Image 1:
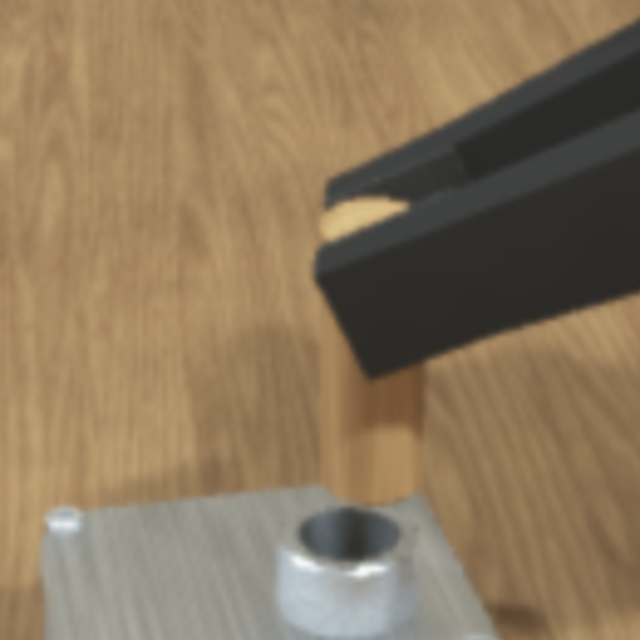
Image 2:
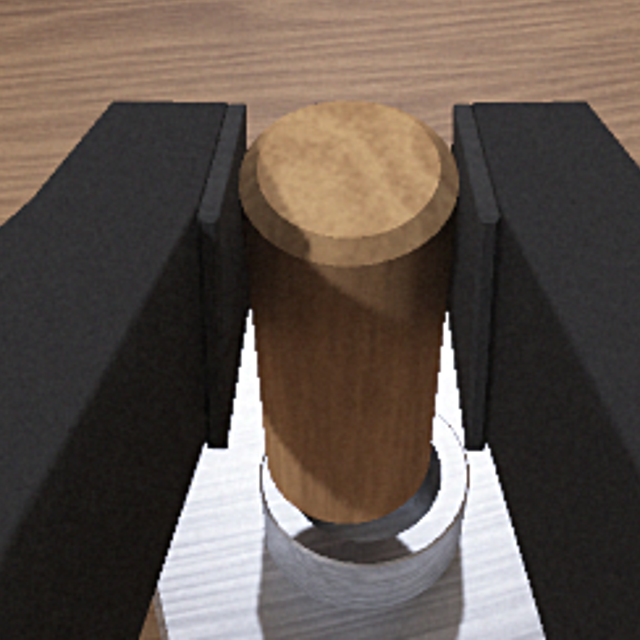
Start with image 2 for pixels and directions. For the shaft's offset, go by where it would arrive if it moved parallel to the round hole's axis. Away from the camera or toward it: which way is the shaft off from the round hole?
toward
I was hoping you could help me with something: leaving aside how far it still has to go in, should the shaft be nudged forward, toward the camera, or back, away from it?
back
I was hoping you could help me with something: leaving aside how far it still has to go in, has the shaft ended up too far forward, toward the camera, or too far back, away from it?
forward
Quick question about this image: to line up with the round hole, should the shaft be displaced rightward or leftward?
It should be displaced rightward.
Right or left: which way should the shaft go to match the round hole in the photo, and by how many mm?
Right, 2 mm
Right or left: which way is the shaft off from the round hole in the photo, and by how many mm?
Left, 2 mm
